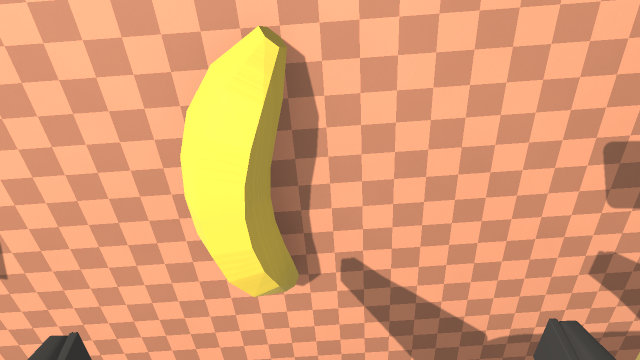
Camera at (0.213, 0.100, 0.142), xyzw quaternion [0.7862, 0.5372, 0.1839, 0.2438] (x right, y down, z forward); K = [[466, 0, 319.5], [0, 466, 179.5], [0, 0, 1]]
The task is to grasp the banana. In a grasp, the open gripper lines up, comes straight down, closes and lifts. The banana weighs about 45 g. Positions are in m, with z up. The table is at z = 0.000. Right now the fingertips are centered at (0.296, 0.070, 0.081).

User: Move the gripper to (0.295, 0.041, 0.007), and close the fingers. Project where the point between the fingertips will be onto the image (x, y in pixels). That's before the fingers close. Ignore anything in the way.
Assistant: (235, 182)

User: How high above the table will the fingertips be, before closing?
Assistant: 0.007 m

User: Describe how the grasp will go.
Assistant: It's held firmly, and lifts cleanly.

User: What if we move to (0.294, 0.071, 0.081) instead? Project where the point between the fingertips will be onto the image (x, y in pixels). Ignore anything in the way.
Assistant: (318, 336)

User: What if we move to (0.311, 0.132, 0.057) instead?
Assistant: (568, 239)
